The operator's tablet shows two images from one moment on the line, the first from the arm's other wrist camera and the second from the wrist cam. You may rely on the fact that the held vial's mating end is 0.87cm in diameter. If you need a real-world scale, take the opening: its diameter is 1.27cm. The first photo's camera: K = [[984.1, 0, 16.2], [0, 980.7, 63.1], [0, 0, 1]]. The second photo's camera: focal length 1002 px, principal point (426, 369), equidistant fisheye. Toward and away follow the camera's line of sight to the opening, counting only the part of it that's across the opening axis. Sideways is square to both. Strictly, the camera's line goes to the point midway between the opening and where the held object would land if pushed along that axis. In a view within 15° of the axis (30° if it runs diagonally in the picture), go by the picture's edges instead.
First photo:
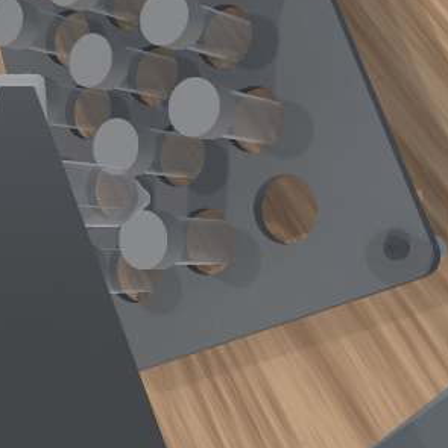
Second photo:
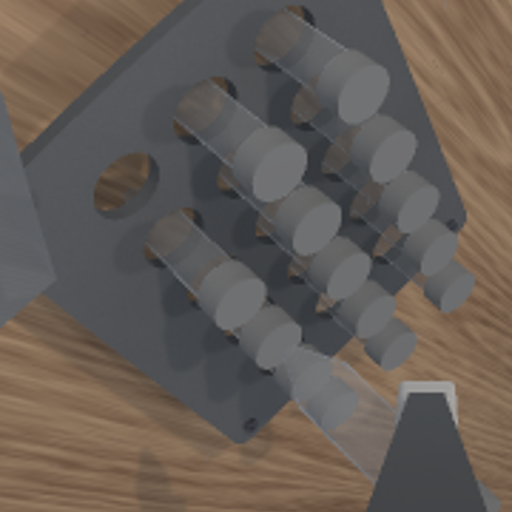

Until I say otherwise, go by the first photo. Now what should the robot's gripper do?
It's lined up and straight, so push it straight in.
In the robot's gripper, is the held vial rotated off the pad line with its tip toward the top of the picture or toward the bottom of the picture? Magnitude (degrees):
24° down
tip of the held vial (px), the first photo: (144, 198)
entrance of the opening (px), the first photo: (284, 208)
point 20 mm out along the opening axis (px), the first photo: (227, 204)
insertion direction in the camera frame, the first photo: [0.68, 0.15, 0.72]
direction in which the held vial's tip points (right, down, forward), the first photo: [0.67, 0.14, 0.73]
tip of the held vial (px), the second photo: (288, 351)
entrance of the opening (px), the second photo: (126, 186)
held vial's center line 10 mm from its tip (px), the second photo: (334, 397)
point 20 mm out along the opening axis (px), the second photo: (193, 253)
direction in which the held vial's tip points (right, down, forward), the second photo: [-0.67, -0.61, 0.42]
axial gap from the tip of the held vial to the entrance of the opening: 0.0446 m
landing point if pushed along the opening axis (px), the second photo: (123, 187)
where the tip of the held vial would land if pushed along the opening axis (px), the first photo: (288, 210)
